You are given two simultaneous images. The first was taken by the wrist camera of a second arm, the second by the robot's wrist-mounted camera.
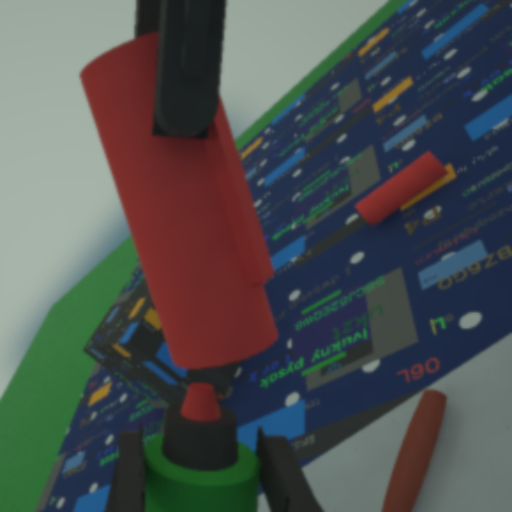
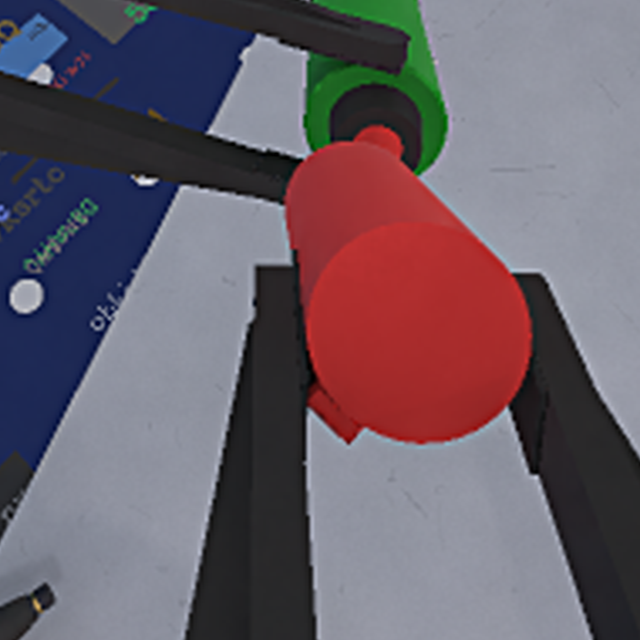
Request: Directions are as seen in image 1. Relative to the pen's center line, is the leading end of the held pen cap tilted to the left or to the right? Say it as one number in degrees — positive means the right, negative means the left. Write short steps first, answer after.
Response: Leading end at (224, 348)
50 mm back along its center line: (141, 87)
If it were straight, that would be at (233, 67)
The difference has a component of 91.9 px to the left
At about 5.84 px/mm, that's 91.9 / 5.84 = 15.7 mm
Its tail end leans asin(15.7 / 50) = 18° that way, so its leading end points to the right
=> 18
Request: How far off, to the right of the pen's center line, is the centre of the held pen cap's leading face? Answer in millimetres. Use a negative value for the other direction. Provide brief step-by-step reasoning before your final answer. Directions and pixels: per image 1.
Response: Leading end at (224, 348), pen at (201, 386)
Gap along the axis ≈ 8.6 mm
Pushed straight on, it lands at (222, 392)
Its miss has a component of 21.8 px to the right
Scale that way ≈ 5.4 px/mm
Offset = 21.8 / 5.4 = 4.0 mm
=> 4.0
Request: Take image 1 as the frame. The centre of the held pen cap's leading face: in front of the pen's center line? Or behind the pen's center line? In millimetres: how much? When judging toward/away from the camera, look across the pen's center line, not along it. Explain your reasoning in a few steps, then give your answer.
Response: Image 1: leading end at (224, 348), pen at (201, 386)
Image 2: leading end at (353, 209), pen at (378, 164)
Let g be the gap along the axis, d the offset away from image 1's camera, and s the offset to the right in image 1
s ≈ 4.0 mm
In image 1 it looks 7.3 mm out along the axis: 0.94 g + 0.33 d - 0.01 s = 7.3
In image 2 it looks -4.1 mm across the axis (right is positive): 0.9 d - 0.43 s = -4.1
Solving: g = 8.7 mm, d = -2.6 mm
=> 2.6 mm in front
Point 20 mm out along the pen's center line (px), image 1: (203, 285)
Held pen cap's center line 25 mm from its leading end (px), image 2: (375, 250)
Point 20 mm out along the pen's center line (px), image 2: (385, 233)
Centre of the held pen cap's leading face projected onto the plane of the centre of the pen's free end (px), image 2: (352, 181)
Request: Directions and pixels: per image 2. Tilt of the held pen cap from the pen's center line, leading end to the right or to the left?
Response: Left
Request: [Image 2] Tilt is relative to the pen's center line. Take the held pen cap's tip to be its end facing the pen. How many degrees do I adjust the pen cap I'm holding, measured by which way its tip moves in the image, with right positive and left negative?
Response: 6°
